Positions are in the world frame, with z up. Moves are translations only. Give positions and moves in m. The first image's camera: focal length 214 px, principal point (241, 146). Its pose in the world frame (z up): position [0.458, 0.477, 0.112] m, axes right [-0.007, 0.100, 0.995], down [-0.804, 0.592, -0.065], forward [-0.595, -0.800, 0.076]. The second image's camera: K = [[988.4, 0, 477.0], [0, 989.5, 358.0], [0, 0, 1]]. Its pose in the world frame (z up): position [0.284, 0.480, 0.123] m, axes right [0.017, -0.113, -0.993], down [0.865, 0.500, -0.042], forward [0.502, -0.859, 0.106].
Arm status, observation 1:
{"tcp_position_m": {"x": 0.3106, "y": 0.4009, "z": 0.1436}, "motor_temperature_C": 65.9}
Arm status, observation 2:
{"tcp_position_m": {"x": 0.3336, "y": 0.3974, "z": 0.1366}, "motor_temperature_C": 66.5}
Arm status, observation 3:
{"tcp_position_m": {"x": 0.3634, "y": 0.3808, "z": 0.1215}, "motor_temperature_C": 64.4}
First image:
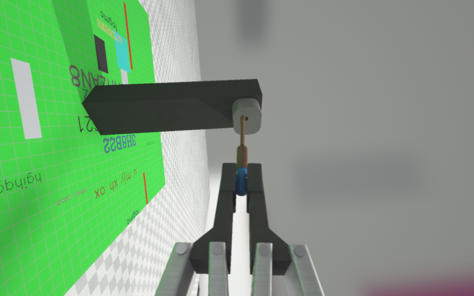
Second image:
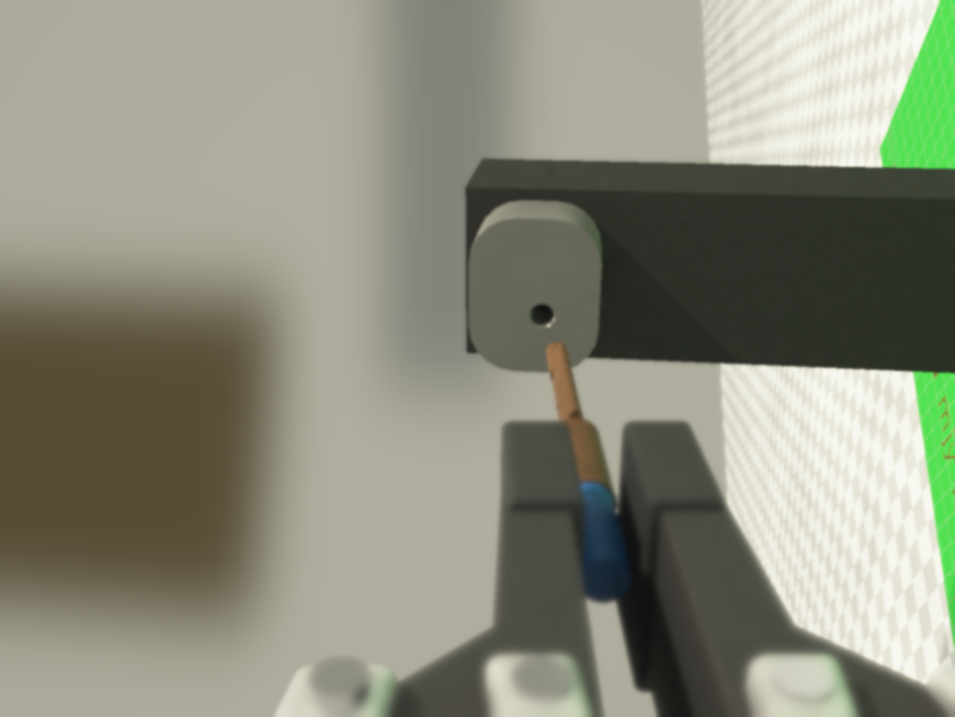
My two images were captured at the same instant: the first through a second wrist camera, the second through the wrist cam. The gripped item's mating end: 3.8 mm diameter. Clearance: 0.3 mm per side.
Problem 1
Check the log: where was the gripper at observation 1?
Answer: {"x": 0.3106, "y": 0.4009, "z": 0.1436}

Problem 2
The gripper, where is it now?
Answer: {"x": 0.3634, "y": 0.3808, "z": 0.1215}

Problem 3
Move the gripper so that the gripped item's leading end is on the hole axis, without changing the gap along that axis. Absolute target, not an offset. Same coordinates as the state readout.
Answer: {"x": 0.3582, "y": 0.3801, "z": 0.1243}
